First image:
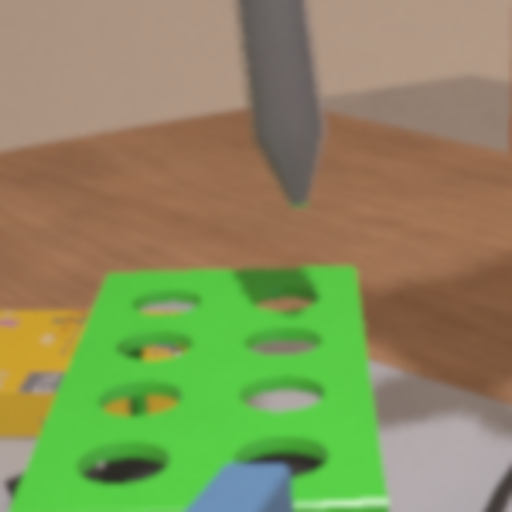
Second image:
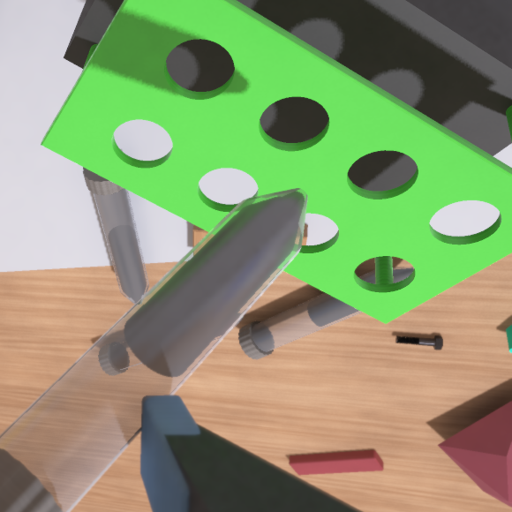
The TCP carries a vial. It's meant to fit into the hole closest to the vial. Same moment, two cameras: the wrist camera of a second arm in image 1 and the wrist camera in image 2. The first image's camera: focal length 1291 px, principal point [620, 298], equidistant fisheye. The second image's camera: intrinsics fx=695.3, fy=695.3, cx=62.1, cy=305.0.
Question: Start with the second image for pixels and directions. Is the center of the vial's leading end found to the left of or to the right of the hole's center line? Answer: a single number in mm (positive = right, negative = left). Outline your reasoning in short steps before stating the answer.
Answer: Leading end at [299, 196], hole at [293, 124]
Gap along the axis ≈ 28.0 mm
Pushed straight in, it lands at [303, 112]
Its miss has a component of 9.6 px right
Scale that way ≈ 4.48 px/mm
Offset = 9.6 / 4.48 = 2.1 mm
Answer: +2.1
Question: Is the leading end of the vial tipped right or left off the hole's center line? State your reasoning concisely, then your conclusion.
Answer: Leading end at [299, 196]
50 mm back along its center line: [161, 339]
If it were straight, that would be at [287, 402]
The difference has a component of 128.3 px left
At about 5.98 px/mm, that's 128.3 / 5.98 = 21.5 mm
Its tail end leans asin(21.5 / 50) = 25° that way, so its leading end points right
Answer: right
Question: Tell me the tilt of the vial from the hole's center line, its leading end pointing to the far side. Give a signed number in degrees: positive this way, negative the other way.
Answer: +10
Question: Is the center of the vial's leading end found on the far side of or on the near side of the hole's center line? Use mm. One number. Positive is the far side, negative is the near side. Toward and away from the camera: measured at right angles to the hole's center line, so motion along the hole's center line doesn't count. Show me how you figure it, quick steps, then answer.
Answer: The second image: leading end at [299, 196], hole at [293, 124]
The first image: leading end at [299, 206], hole at [283, 341]
Let g be the gap along the axis, d the offset away from the second image's camera, and s the offset to the right in the second image
s ≈ 2.1 mm
In the second image it looks 14.5 mm out along the axis: 0.62 g + 0.79 d - 0.01 s = 14.5
In the first image it looks 26.3 mm out along the axis: 0.93 g - 0.21 d - 0.29 s = 26.3
Solving: g = 28.1 mm, d = -3.7 mm
Answer: -3.7
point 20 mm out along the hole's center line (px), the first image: [279, 246]
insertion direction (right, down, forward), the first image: [-0.05, 0.94, 0.33]
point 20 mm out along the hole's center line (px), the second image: [289, 182]
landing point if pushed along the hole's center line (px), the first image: [303, 339]
